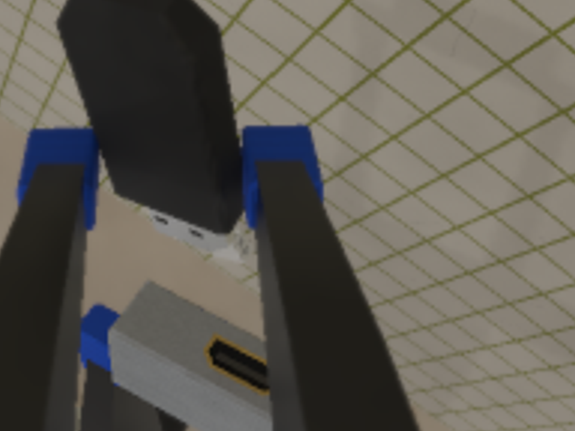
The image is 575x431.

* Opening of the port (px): (245, 367)
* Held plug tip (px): (189, 231)
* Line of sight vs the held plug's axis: 34.9°
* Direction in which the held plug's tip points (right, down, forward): [0.13, 0.56, 0.81]
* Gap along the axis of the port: 24.2 mm
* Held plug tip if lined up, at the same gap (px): (254, 292)
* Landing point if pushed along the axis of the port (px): (188, 311)
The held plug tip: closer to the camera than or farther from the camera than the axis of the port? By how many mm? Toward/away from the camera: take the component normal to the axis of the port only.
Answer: Farther, 10.4 mm
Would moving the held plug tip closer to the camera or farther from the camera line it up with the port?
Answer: Closer
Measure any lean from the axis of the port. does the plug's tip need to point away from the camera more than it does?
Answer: no
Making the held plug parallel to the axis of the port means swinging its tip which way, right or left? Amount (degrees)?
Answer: Left, 8.9°
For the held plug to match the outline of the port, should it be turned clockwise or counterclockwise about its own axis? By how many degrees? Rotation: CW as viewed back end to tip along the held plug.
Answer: Clockwise, 2.3°
